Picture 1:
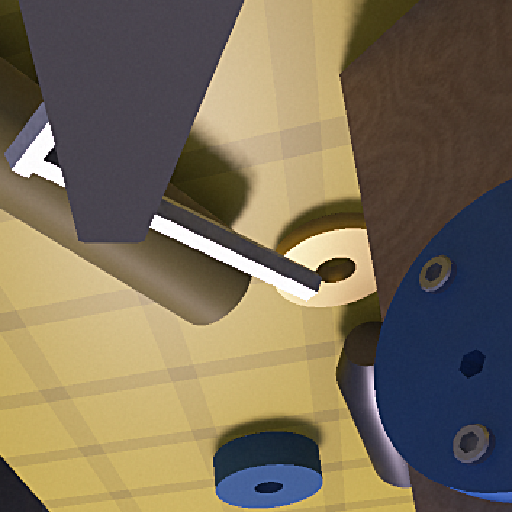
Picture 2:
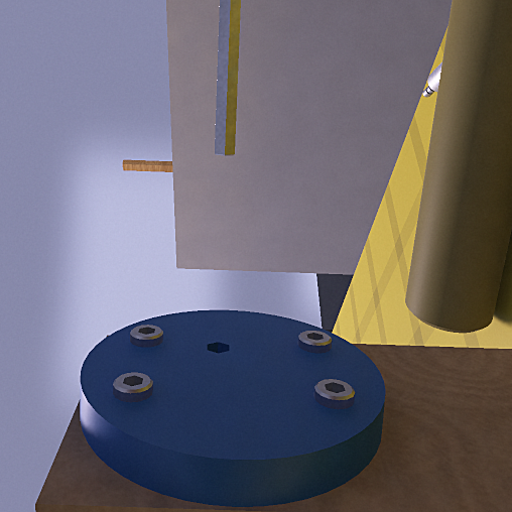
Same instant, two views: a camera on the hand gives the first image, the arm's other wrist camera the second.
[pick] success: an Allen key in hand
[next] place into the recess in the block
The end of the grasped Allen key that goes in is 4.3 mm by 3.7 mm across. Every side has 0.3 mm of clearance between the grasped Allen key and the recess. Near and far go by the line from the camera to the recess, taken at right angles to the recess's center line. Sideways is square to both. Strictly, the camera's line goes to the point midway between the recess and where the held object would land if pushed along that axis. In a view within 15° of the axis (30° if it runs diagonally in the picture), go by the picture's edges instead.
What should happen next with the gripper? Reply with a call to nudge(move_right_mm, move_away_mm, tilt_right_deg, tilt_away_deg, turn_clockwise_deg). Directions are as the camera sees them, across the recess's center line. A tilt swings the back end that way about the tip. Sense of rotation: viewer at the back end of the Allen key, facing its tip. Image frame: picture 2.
nudge(0.3, -0.1, 0, 0, 0)
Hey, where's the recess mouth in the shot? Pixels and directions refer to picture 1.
(472, 363)
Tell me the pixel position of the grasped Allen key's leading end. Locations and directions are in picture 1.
(311, 286)
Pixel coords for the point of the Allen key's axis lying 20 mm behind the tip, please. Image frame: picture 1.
(204, 234)
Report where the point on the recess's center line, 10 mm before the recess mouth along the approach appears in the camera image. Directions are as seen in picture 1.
(434, 344)
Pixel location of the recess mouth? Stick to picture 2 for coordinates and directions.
(218, 347)
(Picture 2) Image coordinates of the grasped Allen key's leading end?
(224, 154)
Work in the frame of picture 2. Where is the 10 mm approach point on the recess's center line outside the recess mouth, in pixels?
(220, 298)
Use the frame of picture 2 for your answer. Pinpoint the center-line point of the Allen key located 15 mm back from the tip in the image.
(227, 72)
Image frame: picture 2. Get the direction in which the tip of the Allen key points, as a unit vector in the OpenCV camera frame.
[-0.03, 0.99, 0.16]
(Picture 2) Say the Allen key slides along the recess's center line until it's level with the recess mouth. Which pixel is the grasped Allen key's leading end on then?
(216, 347)
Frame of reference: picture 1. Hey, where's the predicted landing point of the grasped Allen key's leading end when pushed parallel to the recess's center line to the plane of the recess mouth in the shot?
(472, 365)
